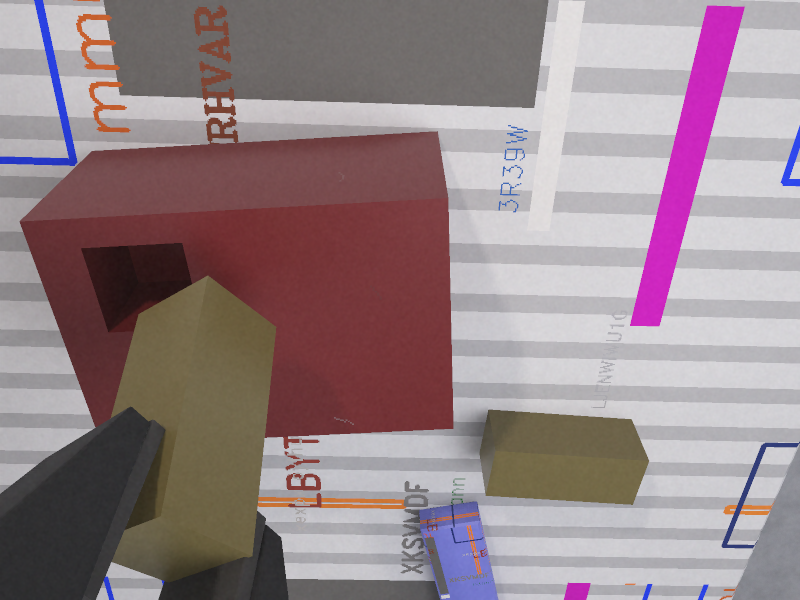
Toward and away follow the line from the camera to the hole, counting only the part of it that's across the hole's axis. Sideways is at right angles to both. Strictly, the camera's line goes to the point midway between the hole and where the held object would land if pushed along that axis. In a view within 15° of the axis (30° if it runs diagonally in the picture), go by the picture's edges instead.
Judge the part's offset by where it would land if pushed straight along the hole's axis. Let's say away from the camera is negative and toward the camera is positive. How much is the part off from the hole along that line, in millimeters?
+8.1 mm
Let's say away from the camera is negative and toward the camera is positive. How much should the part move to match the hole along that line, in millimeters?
-8.1 mm
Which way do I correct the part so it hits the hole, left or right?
left
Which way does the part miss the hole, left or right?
right
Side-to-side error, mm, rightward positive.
11.4 mm
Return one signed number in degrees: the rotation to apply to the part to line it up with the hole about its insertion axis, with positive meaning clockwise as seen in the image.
31
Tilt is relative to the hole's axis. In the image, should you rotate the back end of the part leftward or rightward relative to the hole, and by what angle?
Leftward, 10°
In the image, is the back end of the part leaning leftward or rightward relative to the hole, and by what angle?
Rightward, 10°
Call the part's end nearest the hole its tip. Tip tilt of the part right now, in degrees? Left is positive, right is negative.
+10°
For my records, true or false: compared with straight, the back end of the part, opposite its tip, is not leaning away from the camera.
False
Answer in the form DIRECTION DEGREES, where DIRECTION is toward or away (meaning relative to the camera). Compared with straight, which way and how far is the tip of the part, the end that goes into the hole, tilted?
toward 15
